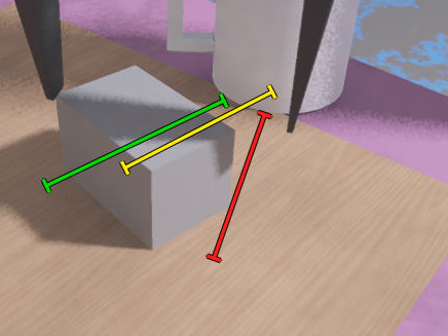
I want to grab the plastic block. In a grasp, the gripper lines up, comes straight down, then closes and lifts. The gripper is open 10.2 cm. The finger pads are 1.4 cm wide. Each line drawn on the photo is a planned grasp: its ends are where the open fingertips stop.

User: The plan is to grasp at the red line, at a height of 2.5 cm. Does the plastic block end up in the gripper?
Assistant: No
